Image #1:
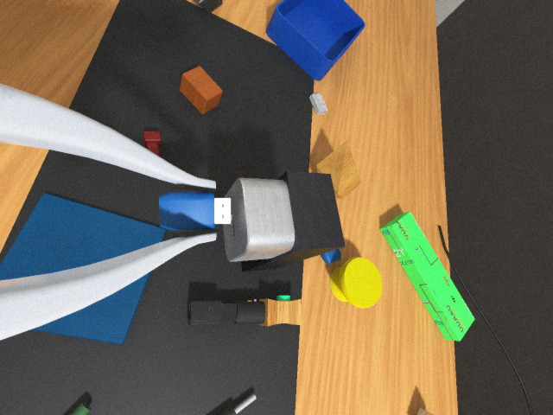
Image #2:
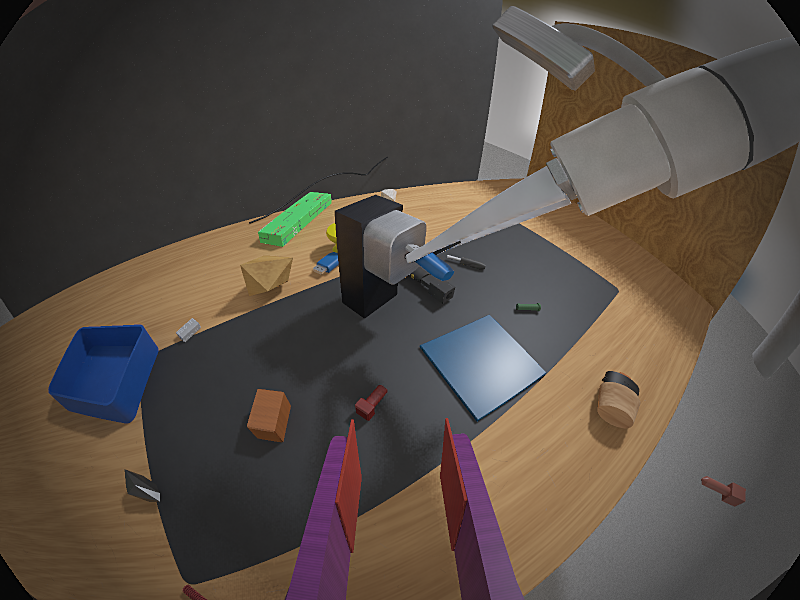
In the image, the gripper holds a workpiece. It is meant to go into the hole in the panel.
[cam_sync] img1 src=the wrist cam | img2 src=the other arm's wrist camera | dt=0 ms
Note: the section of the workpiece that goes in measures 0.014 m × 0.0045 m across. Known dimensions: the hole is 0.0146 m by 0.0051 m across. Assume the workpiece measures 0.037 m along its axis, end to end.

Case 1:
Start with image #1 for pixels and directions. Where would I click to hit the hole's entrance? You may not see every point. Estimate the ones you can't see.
(232,226)
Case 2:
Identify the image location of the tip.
(230,210)
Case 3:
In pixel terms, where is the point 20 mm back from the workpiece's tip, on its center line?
(193,210)
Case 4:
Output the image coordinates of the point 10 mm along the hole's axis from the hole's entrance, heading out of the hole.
(216,226)
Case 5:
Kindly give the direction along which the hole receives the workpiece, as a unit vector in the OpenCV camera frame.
[0.90, 0.00, 0.44]
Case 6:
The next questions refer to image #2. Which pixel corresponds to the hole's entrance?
(410,253)
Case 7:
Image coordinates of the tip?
(410,246)
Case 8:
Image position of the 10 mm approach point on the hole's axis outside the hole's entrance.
(420,259)
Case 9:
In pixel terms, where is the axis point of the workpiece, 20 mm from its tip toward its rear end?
(430,262)
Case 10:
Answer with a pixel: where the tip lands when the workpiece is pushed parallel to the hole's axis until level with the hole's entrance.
(406,245)
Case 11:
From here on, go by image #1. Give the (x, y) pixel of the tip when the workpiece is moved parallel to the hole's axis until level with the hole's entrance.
(237,210)
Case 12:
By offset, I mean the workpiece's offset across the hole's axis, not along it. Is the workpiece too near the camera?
Yes
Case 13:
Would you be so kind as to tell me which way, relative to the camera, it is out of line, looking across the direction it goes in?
Toward the camera
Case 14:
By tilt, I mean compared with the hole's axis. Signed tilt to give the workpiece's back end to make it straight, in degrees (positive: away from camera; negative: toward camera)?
-11°
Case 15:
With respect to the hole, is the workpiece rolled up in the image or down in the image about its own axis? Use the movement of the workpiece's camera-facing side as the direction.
Down
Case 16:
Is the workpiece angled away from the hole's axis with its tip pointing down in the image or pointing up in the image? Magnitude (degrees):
1° up
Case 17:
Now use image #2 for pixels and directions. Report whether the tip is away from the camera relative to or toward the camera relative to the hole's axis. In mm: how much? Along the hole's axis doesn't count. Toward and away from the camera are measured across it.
12 mm toward
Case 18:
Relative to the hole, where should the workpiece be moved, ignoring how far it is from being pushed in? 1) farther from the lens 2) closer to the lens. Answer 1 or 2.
1
